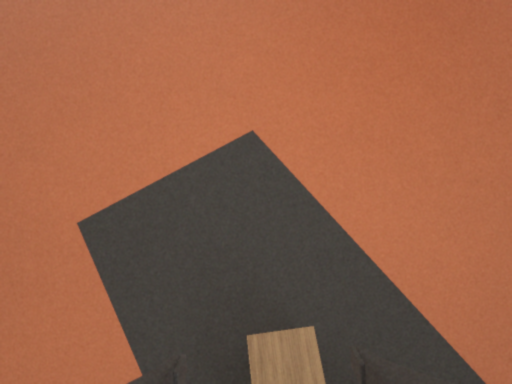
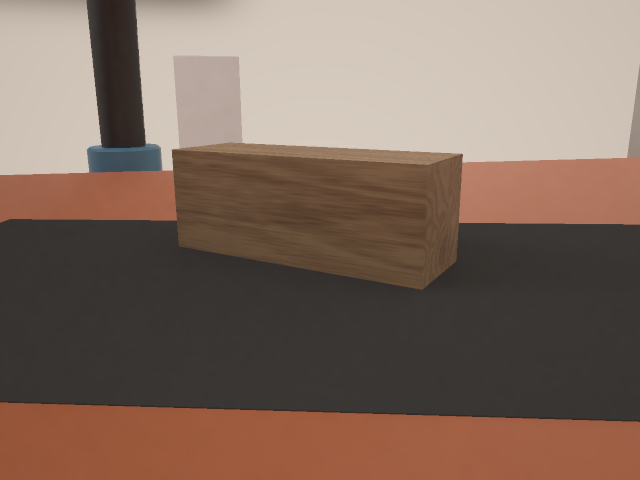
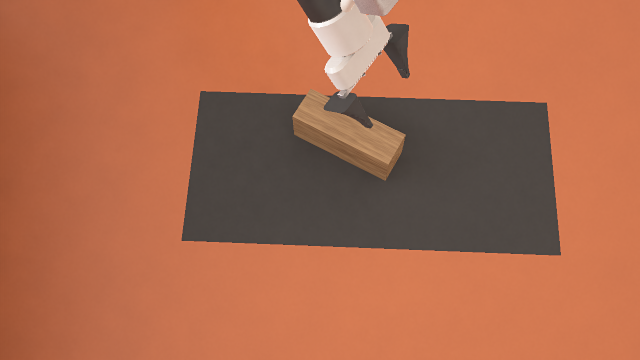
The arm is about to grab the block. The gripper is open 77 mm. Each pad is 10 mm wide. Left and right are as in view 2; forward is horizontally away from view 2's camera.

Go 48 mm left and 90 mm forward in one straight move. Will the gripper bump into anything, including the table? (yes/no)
no
